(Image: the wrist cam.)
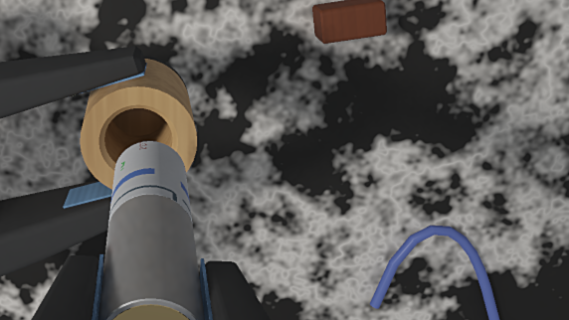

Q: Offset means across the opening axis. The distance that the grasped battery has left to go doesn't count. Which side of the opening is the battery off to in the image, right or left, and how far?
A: Right, 3.1 mm
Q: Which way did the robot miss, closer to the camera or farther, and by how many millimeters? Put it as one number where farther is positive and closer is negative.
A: -2.2 mm
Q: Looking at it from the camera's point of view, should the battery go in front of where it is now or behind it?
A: behind
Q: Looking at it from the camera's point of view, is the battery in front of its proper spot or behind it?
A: front
